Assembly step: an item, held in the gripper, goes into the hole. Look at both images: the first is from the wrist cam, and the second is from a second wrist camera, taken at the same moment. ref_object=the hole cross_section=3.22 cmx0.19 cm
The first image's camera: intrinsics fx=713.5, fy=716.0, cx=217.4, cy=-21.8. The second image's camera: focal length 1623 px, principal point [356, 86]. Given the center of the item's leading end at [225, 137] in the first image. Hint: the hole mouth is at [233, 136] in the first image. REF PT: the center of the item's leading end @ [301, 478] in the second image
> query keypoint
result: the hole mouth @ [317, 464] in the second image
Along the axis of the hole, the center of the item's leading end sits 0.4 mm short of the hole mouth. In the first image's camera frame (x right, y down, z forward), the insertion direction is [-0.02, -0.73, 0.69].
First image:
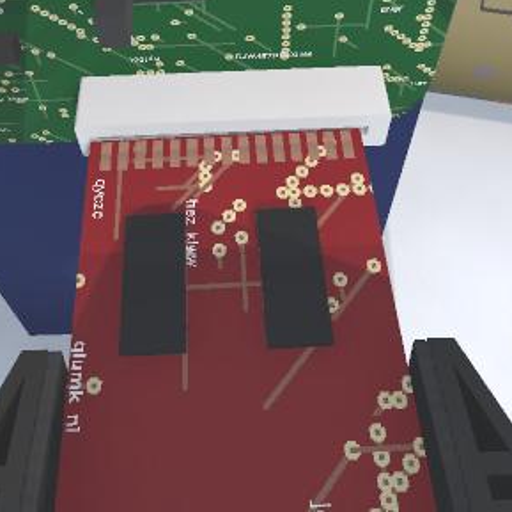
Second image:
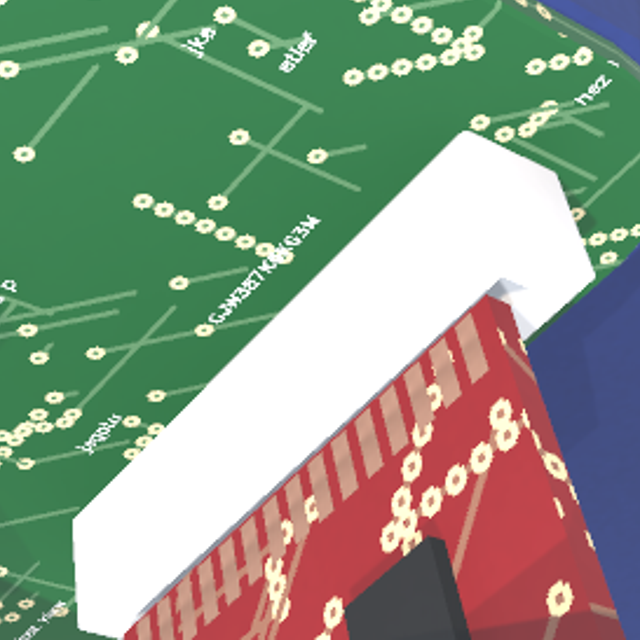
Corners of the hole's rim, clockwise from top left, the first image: [97, 136], [368, 126], [366, 135], [100, 145]
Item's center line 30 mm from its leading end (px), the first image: [240, 431]
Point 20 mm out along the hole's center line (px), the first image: [240, 311]
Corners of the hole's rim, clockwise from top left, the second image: [134, 615], [501, 276], [530, 288], [163, 621]
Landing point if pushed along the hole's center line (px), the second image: [300, 471]
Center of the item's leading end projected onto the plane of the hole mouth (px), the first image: [225, 134]

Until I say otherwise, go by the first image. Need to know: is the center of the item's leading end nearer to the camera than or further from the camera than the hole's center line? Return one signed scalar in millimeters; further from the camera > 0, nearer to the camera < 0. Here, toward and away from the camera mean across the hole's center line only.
-0.5

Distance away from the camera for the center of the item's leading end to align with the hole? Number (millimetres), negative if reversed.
+0.5

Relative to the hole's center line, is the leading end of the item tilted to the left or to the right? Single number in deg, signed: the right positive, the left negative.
-1

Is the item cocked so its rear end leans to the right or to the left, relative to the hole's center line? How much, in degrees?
Right, 1°

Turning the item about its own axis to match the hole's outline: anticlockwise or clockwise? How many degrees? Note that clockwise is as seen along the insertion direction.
0°
